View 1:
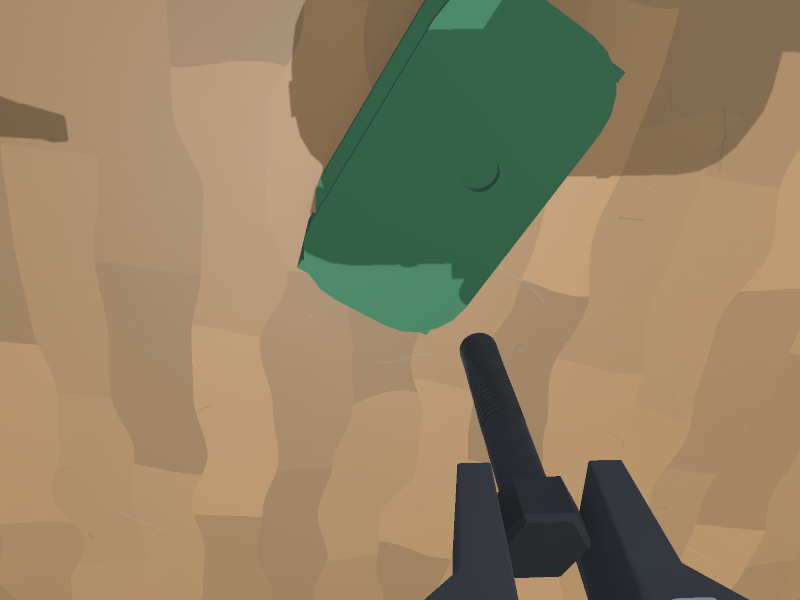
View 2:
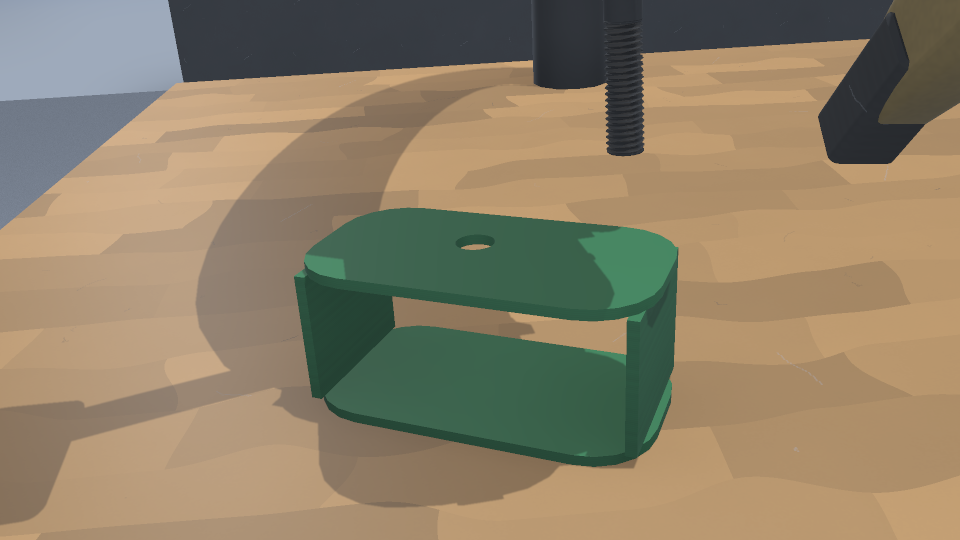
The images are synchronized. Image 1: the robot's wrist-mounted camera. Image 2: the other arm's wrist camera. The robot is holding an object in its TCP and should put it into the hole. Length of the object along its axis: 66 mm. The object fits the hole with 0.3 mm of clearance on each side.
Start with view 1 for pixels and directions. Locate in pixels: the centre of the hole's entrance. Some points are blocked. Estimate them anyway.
(479, 172)
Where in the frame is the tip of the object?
(477, 347)
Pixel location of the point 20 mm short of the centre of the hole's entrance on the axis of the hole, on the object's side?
(491, 199)
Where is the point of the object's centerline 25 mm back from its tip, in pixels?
(496, 406)
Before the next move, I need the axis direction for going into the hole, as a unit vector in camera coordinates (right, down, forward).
[-0.03, -0.49, 0.87]
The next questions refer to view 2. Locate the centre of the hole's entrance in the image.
(475, 242)
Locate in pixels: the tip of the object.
(625, 151)
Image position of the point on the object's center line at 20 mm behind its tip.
(624, 74)
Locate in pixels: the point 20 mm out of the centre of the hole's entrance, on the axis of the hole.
(470, 169)
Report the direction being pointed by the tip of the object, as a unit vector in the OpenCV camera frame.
[0.08, 0.92, 0.38]
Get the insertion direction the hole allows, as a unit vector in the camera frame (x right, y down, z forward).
[0.05, 0.91, 0.41]
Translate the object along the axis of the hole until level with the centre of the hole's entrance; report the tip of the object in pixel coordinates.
(624, 225)
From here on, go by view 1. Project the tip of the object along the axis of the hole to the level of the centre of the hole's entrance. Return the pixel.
(467, 308)
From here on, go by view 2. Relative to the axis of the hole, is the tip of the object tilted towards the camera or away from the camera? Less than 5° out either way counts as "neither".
neither
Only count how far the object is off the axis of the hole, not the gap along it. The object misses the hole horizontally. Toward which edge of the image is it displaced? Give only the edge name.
right
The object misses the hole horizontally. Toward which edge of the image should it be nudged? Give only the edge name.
left
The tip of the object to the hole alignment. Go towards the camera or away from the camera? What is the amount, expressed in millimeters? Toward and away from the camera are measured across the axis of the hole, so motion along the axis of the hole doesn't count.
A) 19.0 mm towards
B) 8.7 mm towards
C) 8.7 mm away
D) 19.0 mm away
B
